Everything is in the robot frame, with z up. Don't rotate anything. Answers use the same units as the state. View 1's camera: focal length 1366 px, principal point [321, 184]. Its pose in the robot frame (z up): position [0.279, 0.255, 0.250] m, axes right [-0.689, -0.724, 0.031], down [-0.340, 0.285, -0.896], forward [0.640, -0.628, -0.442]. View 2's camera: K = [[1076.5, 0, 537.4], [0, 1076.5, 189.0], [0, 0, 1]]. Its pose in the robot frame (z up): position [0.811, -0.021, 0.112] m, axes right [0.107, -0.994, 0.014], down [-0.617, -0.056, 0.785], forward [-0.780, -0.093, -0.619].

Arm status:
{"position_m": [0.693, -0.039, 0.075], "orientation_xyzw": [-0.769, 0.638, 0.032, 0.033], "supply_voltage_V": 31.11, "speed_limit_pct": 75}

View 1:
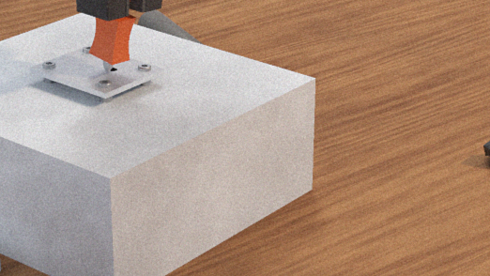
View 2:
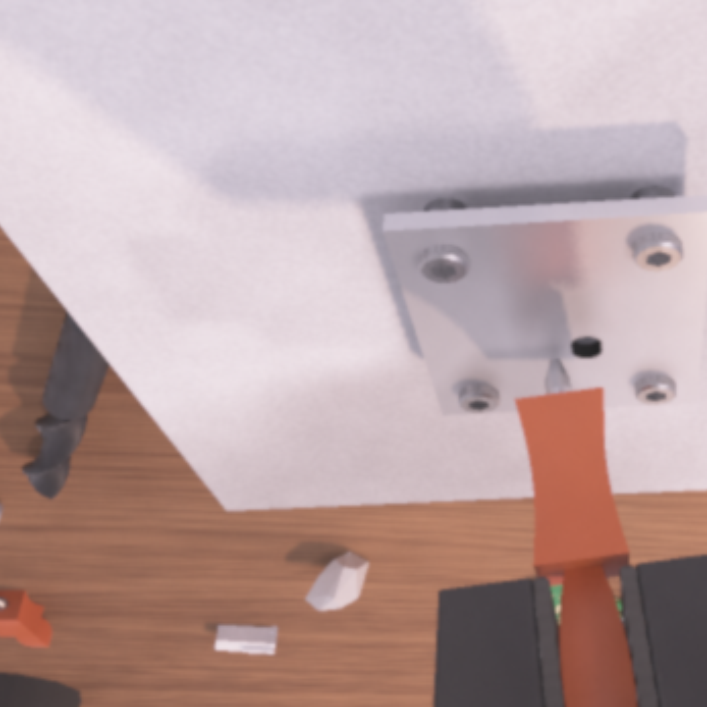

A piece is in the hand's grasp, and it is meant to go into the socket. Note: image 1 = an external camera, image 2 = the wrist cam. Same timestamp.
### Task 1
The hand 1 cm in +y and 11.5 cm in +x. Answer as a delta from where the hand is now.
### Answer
[0.115, 0.010, 0.000]

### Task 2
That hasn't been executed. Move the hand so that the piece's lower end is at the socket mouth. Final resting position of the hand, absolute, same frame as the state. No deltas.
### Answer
[0.695, -0.043, 0.074]

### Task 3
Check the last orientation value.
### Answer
[-0.769, 0.638, 0.032, 0.033]
